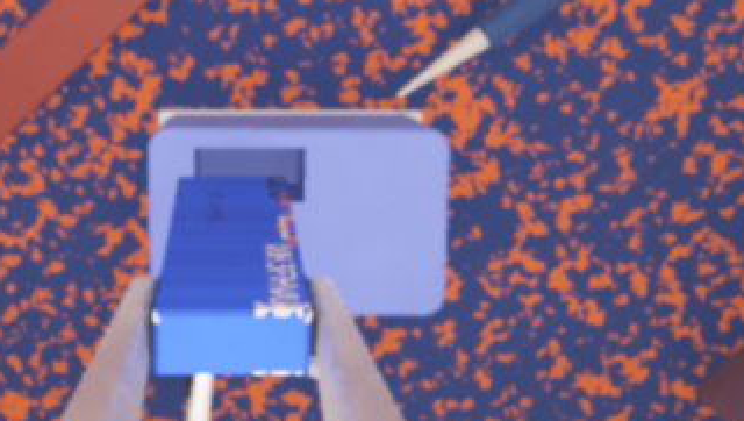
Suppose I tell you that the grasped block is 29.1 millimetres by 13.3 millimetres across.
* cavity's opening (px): (249, 175)
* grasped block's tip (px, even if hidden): (232, 199)
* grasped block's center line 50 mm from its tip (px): (232, 267)
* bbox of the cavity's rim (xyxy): [193, 147, 305, 202]
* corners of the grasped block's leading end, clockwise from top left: (182, 179), (282, 179), (281, 219), (183, 219)
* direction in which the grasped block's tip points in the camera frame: [0.00, -0.28, 0.96]
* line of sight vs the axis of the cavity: 9°
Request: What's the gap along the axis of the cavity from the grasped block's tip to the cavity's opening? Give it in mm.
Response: Can't tell exactly when looking along the axis: probably 0 to 17 mm. A side view would settle it.
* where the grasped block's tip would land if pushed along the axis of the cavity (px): (232, 193)
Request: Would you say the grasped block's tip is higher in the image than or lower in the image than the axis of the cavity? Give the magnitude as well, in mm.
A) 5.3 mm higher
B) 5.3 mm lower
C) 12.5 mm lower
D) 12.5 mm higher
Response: B
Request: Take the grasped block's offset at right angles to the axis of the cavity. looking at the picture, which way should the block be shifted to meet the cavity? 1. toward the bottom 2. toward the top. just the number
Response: 2
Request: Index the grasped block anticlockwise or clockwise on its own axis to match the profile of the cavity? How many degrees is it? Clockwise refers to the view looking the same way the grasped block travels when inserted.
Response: 0°
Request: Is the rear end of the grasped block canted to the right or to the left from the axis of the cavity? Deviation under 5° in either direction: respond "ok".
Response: ok
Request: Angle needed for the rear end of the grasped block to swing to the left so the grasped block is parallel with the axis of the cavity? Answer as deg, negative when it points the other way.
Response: 0
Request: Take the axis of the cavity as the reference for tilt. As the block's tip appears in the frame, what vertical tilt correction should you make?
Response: Tip tilted down
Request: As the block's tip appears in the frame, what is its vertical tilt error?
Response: Tip tilted up
